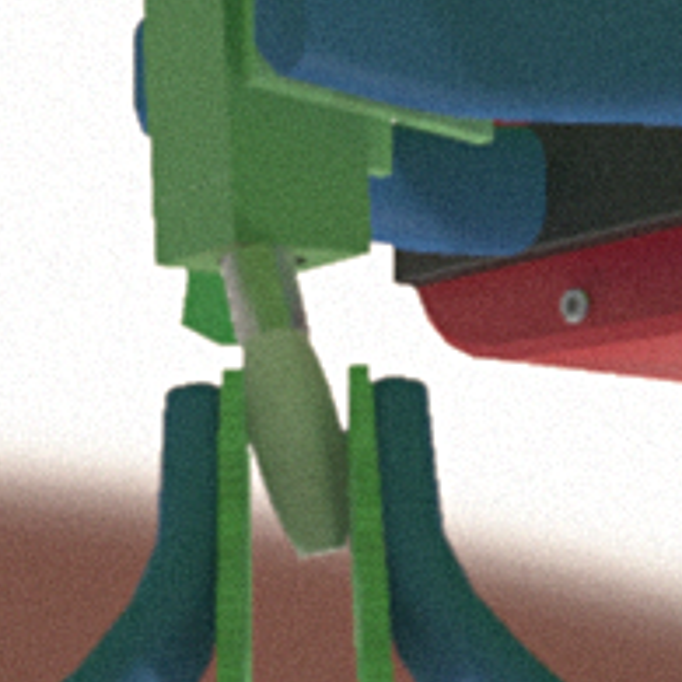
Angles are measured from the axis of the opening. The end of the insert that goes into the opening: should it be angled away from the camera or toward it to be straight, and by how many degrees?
Toward the camera, 5°

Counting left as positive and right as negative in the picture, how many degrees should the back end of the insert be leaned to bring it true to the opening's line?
10°

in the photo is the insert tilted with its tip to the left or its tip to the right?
left

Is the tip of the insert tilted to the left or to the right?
The tip is tilted to the left.

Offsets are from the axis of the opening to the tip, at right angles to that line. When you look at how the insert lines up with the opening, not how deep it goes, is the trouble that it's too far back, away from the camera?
No
